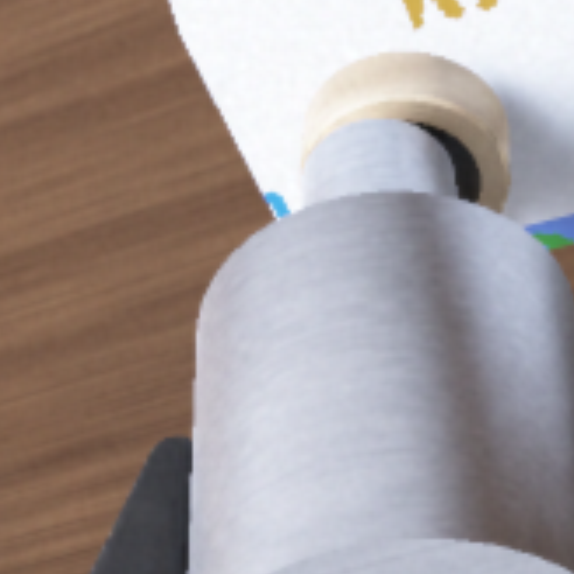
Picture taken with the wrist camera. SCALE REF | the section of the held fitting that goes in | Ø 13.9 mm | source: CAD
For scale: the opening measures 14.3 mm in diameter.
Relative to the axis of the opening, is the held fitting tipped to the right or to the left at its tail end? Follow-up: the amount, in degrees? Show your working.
Leading end at [377, 178]
30 mm back along its center line: [393, 419]
If it were straight, that would be at [367, 420]
The difference has a component of 25.7 px to the right
At about 12.61 px/mm, that's 25.7 / 12.61 = 2.0 mm
Its tail end leans asin(2.0 / 30) = 4° that way, so its leading end points to the left
Answer: Right, 4°

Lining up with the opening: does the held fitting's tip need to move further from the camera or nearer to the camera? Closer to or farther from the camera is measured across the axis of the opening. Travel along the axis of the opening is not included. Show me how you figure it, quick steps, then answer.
Leading end at [377, 178], opening at [404, 184]
Gap along the axis ≈ 3.3 mm
Pushed straight in, it lands at [378, 155]
Its miss has a component of 28.0 px nearer to the camera
Scale that way ≈ 8.66 px/mm
Offset = 28.0 / 8.66 = 3.2 mm
Answer: Further

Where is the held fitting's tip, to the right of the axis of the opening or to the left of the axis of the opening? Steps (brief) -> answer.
Leading end at [377, 178], opening at [404, 184]
Gap along the axis ≈ 3.3 mm
Pushed straight in, it lands at [378, 155]
Its miss has a component of 26.6 px to the left
Scale that way ≈ 10.85 px/mm
Offset = 26.6 / 10.85 = 2.5 mm
Answer: Left

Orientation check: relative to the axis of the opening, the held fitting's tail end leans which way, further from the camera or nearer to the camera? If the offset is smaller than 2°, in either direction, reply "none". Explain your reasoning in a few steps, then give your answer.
If it were straight, the held fitting would be seen about 39° from end-on
It's seen about 39° from end-on
Its tail end leans 39 - 39 = 0°
Answer: none
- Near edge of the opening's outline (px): [407, 121]
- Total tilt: 4°
